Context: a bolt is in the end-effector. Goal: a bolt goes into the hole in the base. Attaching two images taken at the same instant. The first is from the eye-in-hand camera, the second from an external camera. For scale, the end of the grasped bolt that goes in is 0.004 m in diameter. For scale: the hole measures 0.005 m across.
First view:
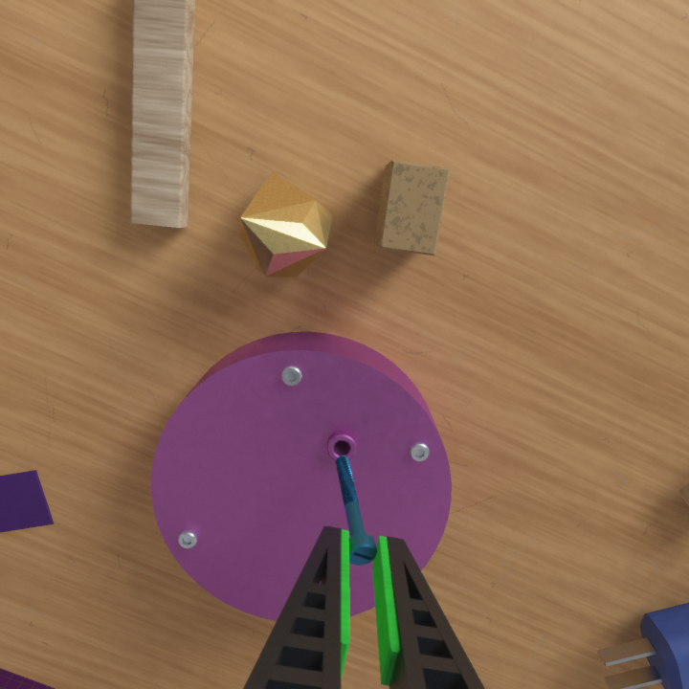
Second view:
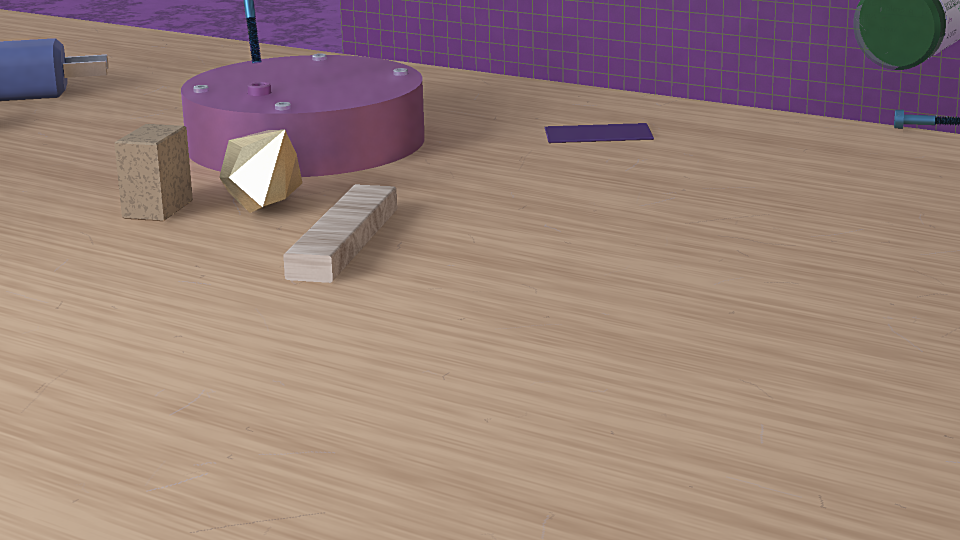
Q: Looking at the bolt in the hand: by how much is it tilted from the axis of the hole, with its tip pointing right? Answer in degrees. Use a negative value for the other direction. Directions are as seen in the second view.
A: +3.6
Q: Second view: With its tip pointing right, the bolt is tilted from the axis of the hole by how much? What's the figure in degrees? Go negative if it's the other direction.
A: +3.6
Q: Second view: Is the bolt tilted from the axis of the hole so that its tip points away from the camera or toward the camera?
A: toward
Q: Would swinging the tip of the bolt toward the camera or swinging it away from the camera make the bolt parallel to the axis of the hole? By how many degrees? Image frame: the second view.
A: away, 20.0°
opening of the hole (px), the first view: (341, 449)
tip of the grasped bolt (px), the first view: (342, 460)
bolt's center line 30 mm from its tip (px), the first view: (360, 546)
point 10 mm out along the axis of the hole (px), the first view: (341, 463)
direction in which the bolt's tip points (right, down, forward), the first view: [-0.15, -0.53, 0.84]
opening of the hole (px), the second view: (258, 84)
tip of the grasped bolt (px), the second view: (256, 62)
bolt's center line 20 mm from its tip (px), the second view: (249, 10)
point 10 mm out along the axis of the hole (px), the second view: (257, 58)
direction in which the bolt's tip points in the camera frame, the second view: [0.13, 0.99, 0.01]
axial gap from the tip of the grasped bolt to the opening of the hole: 0.008 m
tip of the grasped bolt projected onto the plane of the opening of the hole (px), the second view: (258, 84)
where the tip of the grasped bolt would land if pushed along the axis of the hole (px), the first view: (342, 448)
